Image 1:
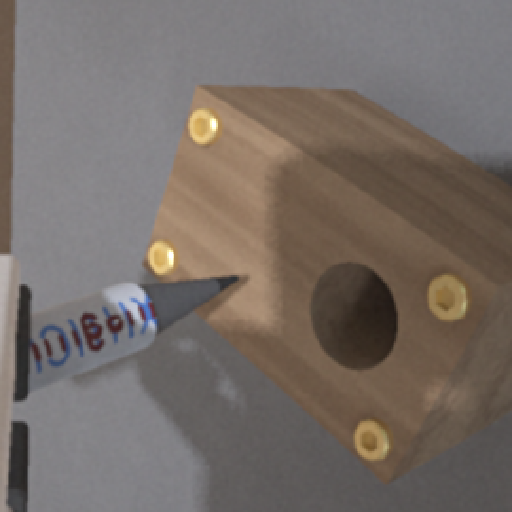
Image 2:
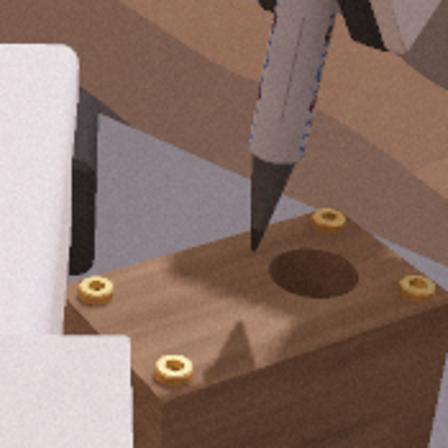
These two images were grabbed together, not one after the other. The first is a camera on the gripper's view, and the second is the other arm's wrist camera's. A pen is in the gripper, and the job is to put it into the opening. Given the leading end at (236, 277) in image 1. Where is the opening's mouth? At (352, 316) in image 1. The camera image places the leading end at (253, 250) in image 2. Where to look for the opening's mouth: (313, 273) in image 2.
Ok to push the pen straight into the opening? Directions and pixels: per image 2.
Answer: Not yet. Tilt the pen's rear end 5.5° left and 3.0° away from the camera, pivoting on its leading end. Move the pen 1.15 cm right and 1.14 cm away from the camera. Then slide it straight in.
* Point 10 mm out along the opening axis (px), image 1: (314, 327)
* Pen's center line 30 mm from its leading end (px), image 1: (89, 331)
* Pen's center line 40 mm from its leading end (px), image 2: (296, 54)
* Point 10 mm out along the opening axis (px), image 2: (319, 228)
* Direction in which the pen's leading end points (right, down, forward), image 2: [-0.11, 0.79, 0.60]
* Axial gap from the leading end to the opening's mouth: 1.08 cm
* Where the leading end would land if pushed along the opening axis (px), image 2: (248, 299)
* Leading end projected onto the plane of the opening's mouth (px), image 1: (279, 269)
